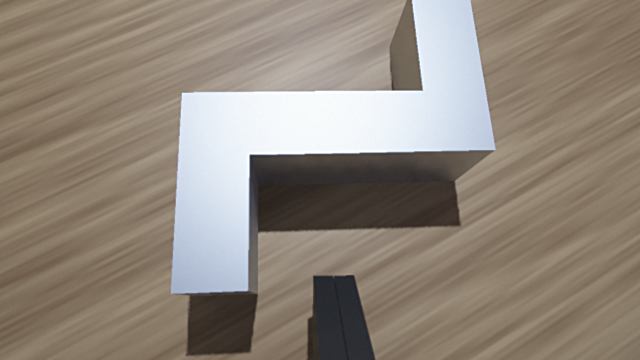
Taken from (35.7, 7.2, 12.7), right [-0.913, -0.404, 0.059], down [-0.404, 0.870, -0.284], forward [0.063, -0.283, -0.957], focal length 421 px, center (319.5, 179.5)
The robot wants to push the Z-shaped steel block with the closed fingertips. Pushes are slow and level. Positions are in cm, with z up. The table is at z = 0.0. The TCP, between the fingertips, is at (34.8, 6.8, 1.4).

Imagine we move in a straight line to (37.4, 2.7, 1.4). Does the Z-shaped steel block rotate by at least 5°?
Yes.

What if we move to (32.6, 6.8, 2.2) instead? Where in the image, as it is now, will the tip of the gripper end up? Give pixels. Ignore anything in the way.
(421, 341)
